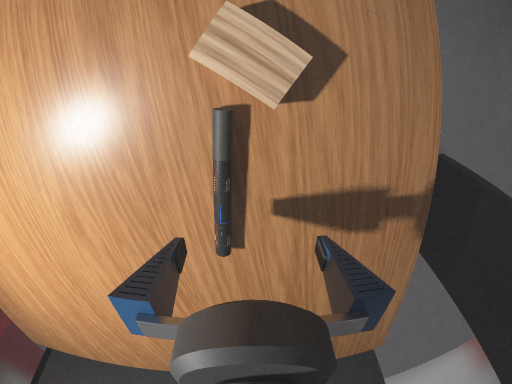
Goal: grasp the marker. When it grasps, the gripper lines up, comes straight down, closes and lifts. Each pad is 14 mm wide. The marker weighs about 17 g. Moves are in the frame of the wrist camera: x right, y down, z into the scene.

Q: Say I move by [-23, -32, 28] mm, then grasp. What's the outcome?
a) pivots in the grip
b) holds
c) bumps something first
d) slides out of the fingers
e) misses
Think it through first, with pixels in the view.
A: Open fingertips: [168, 199] and [281, 198]
Their height above the table: 21 mm
Way in: clear.
Between the pads: nothing. They close 5 mm short of it.
Answer: e

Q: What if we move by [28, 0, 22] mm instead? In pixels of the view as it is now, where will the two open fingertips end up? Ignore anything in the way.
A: [227, 240] and [341, 236]

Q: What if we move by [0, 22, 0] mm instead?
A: [187, 273] and [314, 271]

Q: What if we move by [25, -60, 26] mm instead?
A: [223, 165] and [336, 165]

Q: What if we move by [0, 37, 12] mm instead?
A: [192, 285] and [310, 283]

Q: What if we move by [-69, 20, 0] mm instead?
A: [109, 263] and [221, 270]

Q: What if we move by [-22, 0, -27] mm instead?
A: [142, 251] and [290, 253]

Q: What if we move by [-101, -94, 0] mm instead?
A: [81, 128] and [179, 117]
